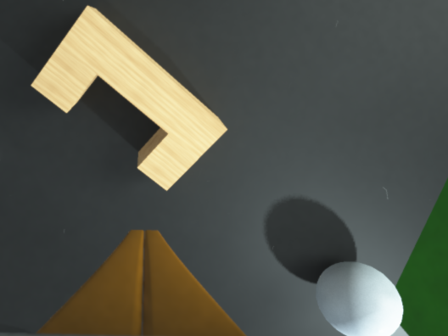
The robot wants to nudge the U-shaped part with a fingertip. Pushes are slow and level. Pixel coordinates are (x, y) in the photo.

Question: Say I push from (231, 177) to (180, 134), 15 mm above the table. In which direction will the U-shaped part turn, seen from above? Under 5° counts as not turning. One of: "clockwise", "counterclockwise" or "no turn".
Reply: no turn
